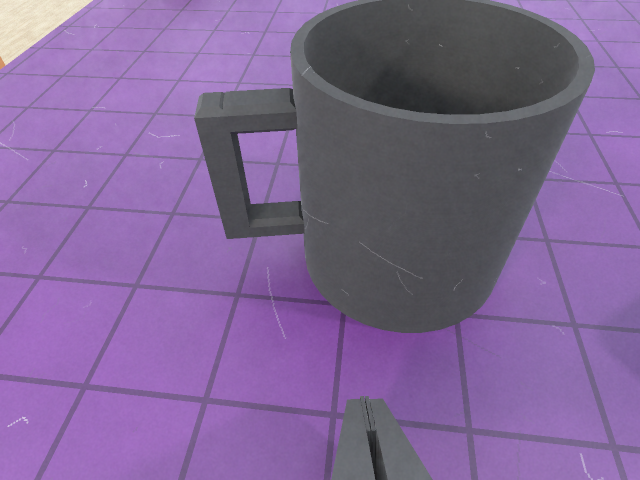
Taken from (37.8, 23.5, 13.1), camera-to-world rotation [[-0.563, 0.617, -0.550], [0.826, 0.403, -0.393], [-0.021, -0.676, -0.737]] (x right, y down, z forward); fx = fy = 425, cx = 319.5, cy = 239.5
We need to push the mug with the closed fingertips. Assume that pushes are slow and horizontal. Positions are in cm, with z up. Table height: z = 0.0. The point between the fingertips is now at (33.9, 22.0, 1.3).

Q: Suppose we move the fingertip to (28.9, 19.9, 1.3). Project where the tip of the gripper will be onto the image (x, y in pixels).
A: (382, 270)

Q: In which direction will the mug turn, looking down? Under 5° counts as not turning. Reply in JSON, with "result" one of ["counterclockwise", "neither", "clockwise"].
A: {"result": "neither"}

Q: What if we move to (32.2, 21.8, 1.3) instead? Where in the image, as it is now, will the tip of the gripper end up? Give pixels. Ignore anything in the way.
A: (386, 372)

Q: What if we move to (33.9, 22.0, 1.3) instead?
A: (364, 425)
